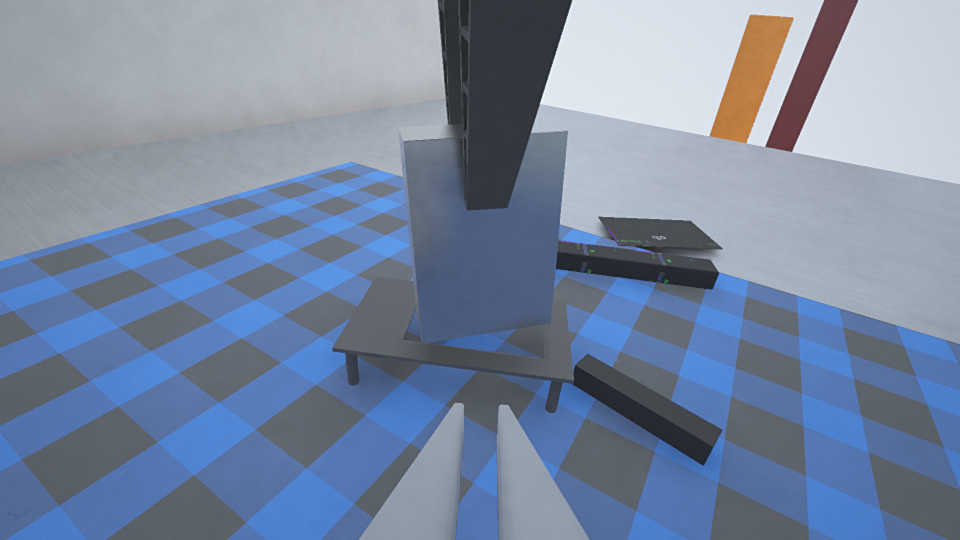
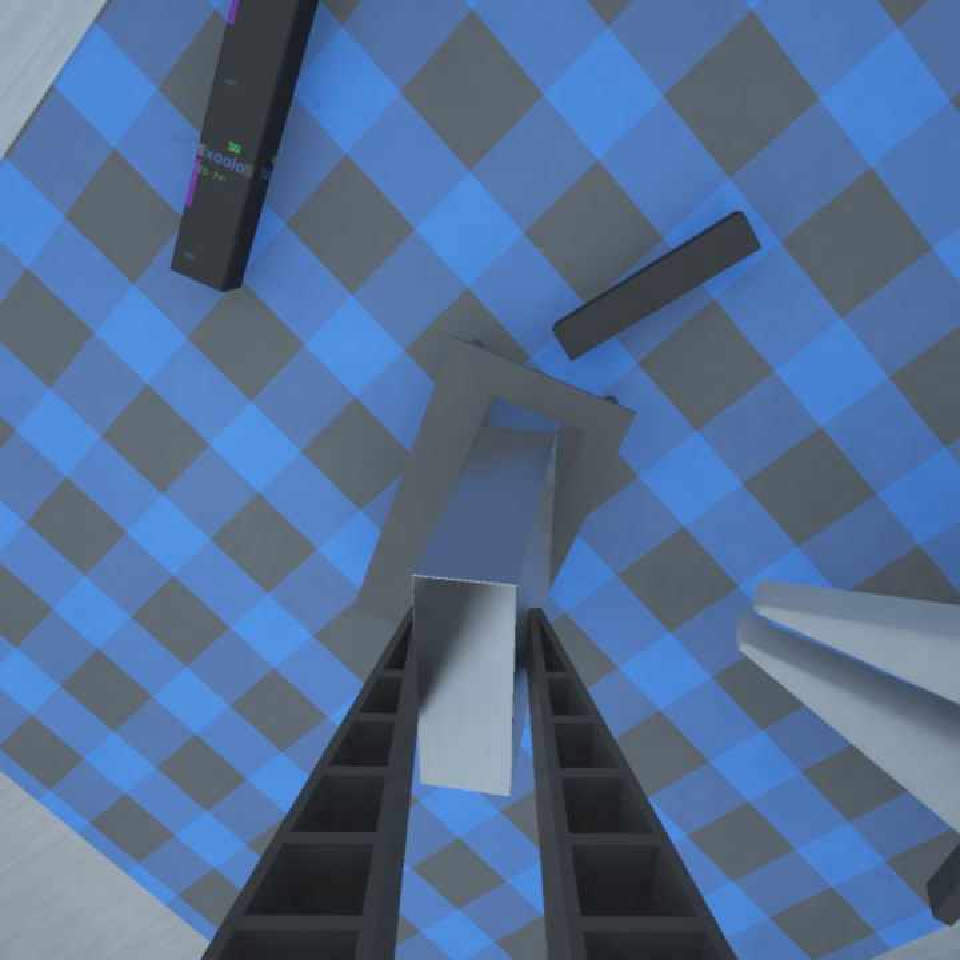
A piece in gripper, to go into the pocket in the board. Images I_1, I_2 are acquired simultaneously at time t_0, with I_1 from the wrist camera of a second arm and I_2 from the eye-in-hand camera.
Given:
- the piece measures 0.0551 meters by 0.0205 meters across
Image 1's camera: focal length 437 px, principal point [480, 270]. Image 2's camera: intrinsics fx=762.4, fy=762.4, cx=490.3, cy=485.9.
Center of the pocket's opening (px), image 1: [476, 327]
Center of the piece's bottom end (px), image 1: [482, 319]
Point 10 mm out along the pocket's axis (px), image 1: [478, 310]
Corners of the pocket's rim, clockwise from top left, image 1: [417, 302], [543, 318], [544, 356], [402, 337]
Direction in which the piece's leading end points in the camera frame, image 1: [0.01, 0.87, 0.50]
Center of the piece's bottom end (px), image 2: [518, 514]
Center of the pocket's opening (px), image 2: [502, 502]
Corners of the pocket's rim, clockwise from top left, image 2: [497, 397], [582, 433], [506, 597], [429, 566]
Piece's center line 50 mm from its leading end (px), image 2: [489, 609]
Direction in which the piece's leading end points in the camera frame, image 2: [0.17, -0.43, 0.89]
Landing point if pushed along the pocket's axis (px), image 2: [521, 502]
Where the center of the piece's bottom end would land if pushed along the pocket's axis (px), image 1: [480, 336]

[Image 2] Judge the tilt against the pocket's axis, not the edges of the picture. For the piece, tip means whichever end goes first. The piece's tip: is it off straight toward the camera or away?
Toward, by 5°.

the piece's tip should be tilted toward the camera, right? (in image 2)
no

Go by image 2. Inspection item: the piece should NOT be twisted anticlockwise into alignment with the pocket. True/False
True

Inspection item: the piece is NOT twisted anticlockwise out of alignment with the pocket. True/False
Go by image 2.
False

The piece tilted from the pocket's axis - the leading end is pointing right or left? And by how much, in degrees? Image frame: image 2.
Right, 1°

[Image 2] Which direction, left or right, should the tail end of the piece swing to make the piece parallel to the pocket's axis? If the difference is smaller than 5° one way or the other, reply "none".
none

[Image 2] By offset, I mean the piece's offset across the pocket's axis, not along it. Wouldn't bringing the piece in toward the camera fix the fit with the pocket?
No

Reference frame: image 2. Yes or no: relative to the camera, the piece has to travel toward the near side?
No
